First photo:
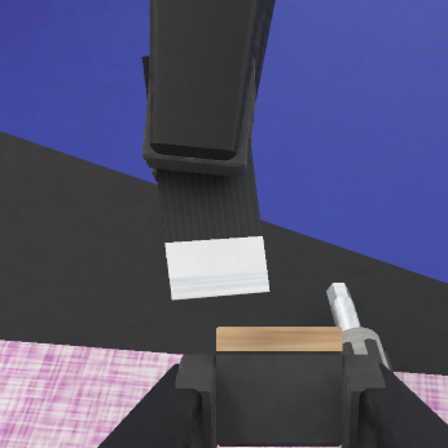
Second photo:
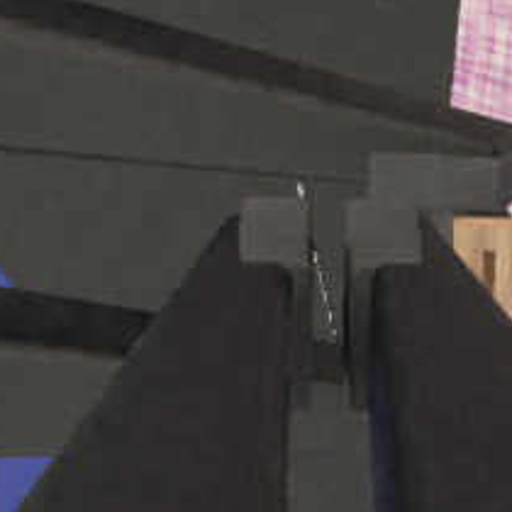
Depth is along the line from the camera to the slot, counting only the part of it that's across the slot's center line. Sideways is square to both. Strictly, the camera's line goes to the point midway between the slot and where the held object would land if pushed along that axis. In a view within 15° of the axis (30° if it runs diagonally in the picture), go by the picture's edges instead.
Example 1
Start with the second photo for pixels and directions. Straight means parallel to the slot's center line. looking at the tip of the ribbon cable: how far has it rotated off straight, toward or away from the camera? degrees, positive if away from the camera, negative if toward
+7°
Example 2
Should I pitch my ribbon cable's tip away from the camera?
No.
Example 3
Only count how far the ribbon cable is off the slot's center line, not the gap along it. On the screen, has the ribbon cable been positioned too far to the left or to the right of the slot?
It has been positioned too far to the left.
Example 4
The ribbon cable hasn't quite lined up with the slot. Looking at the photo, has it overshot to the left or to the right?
It has overshot to the left.
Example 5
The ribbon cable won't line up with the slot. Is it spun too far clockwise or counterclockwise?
It's spun 14° too far counterclockwise.
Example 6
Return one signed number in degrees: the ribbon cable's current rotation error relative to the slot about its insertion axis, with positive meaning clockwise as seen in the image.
-14
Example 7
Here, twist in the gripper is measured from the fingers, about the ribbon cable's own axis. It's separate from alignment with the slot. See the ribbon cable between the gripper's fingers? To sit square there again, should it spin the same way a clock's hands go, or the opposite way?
It should spin the same way as a clock's hands, by 15°.
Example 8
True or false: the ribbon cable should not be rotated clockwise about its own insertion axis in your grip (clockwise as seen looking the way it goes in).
False
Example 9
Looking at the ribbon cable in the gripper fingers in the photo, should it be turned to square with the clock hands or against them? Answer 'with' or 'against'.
with
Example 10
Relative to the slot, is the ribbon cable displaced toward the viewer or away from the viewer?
Toward the viewer
